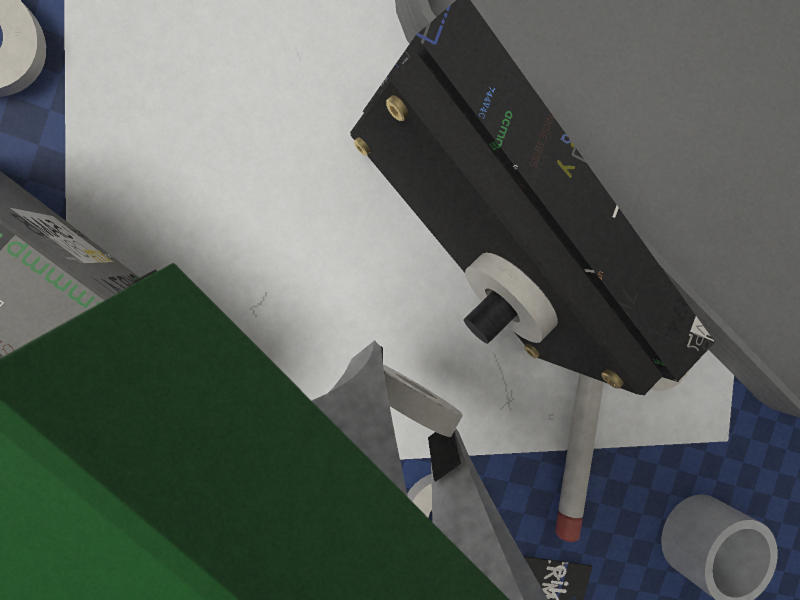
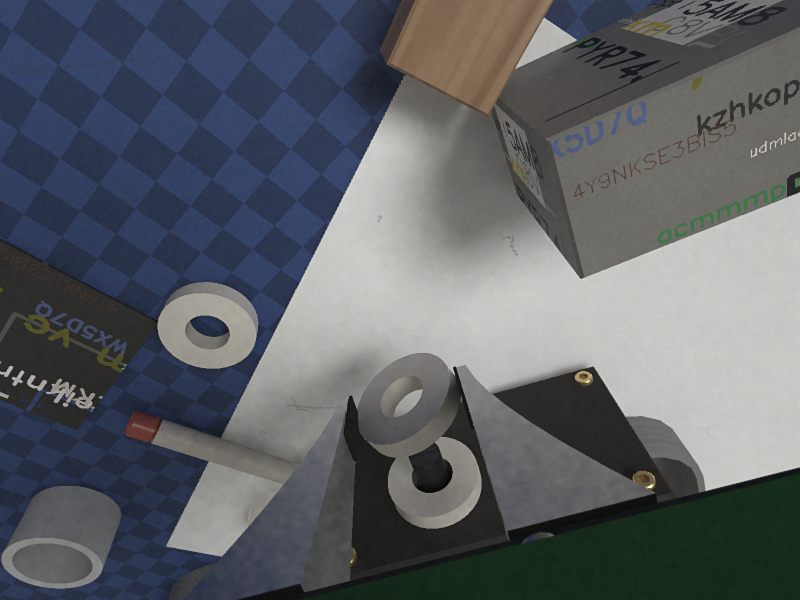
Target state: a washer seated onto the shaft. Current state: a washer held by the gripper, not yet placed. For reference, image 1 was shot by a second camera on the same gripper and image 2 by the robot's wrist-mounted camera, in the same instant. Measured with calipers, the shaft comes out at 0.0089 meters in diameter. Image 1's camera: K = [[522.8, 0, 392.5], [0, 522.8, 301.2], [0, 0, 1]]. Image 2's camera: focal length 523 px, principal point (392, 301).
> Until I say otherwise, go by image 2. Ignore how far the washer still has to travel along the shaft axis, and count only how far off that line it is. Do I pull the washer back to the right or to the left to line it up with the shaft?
left
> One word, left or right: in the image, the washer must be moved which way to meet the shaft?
left
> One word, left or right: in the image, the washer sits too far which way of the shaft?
right
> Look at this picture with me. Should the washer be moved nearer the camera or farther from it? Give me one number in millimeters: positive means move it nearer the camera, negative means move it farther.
-3.7 mm
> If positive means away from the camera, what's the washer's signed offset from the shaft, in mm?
-3.7 mm
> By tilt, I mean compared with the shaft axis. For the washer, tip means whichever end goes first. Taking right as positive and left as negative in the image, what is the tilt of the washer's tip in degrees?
17°
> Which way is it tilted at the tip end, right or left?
right
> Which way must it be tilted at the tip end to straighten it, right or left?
left
